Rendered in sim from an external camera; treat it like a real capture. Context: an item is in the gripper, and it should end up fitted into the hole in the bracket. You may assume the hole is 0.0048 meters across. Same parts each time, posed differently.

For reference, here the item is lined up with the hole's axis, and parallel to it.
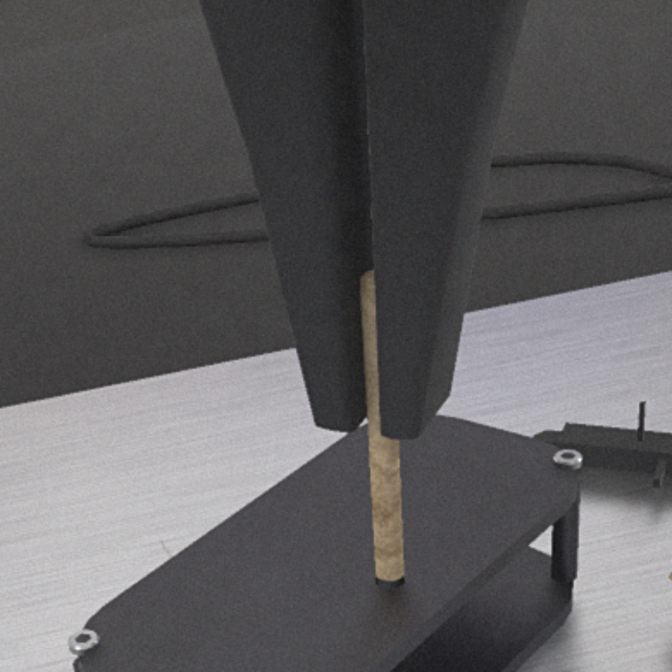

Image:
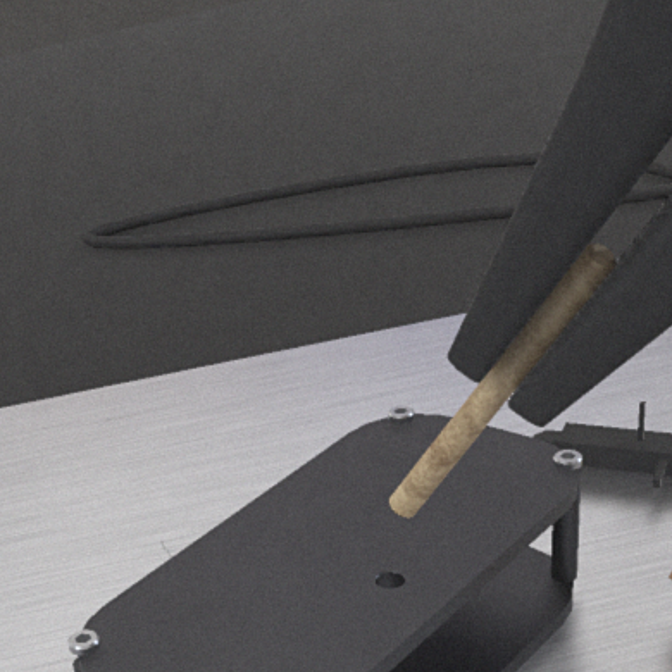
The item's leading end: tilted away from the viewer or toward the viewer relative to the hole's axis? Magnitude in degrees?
away, 13°

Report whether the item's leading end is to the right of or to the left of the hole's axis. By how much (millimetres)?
right, 2 mm
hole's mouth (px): (390, 579)

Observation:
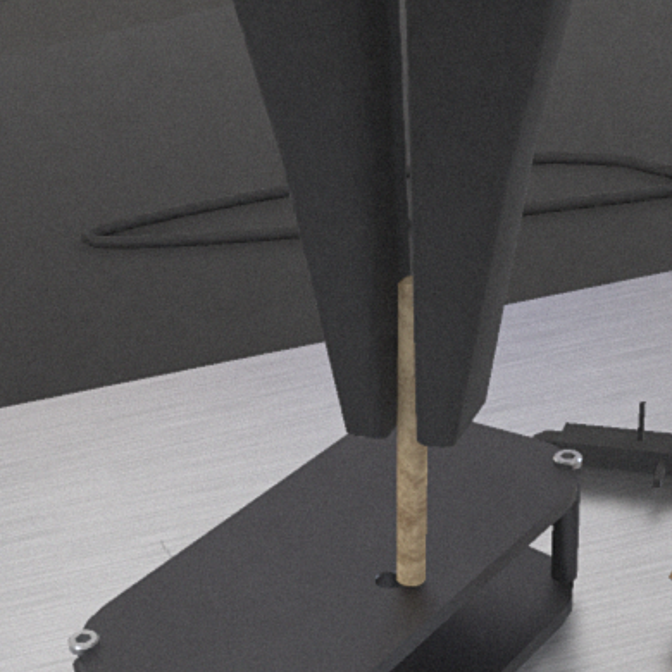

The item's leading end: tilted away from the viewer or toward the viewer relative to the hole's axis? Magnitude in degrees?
away, 1°

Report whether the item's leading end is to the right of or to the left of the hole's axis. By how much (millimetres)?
right, 3 mm
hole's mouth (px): (390, 579)

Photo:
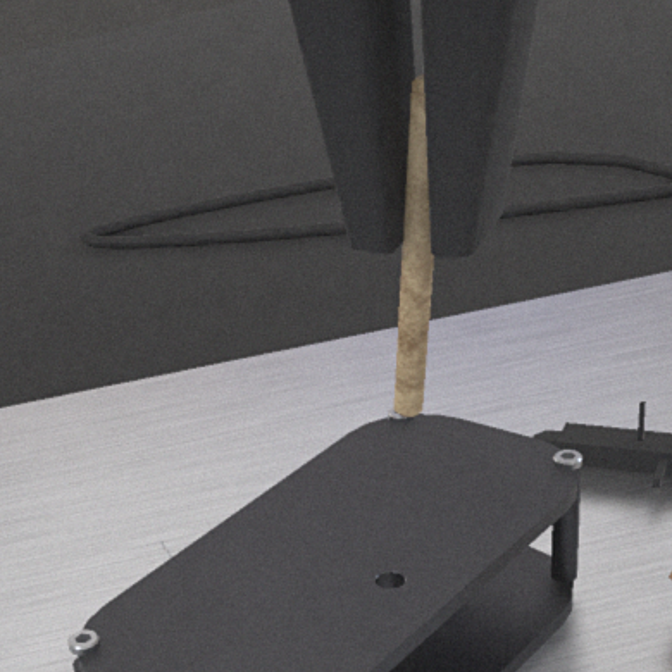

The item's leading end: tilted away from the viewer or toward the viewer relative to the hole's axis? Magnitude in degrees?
away, 4°

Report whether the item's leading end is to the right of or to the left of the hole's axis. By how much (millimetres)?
right, 4 mm
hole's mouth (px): (390, 579)
